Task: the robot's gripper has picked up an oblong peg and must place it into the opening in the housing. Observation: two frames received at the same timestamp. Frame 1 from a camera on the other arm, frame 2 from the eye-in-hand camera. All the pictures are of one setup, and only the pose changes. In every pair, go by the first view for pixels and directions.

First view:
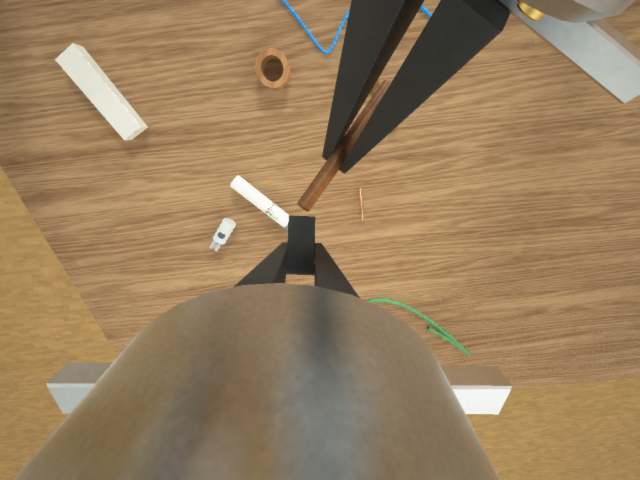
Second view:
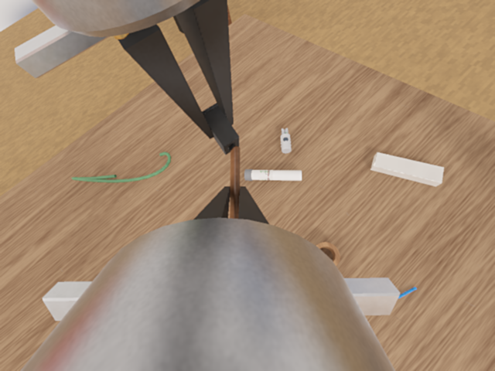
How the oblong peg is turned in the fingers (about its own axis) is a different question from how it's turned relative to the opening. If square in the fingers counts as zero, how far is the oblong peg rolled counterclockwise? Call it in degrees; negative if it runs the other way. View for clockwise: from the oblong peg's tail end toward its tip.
-19
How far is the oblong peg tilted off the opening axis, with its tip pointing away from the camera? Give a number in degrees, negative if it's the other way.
6
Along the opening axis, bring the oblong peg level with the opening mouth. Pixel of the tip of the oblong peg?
(302, 216)

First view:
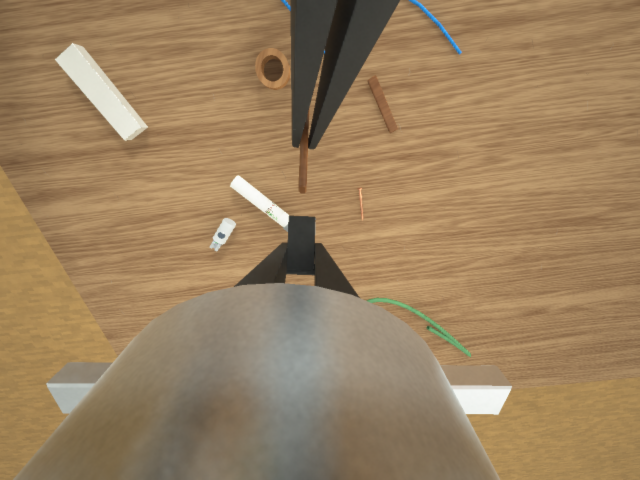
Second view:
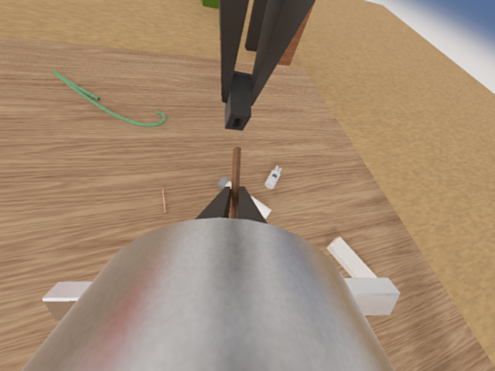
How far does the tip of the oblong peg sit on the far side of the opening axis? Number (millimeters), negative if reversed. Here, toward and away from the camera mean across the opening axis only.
5.1
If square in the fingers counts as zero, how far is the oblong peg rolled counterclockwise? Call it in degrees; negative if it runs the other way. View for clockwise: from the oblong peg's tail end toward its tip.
-11
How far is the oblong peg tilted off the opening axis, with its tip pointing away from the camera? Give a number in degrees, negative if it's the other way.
-12
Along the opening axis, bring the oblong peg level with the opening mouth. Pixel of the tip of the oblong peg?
(301, 217)

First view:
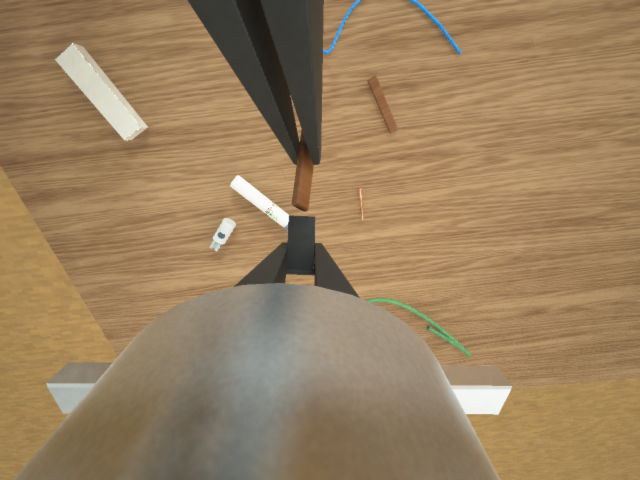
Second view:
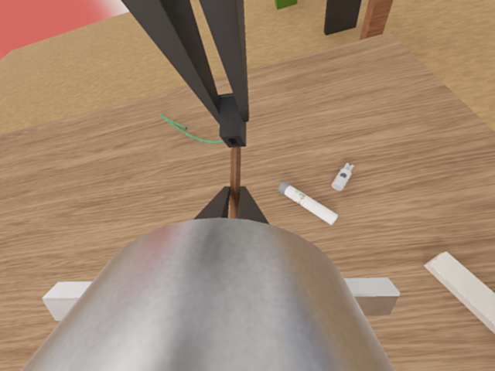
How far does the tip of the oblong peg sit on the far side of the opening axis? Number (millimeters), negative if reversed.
-0.7
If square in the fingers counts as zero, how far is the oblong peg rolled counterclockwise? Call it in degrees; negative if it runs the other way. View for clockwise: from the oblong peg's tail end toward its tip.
-21
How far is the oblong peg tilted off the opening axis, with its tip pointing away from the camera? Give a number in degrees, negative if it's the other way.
-13
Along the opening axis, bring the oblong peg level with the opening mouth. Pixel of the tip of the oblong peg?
(299, 216)
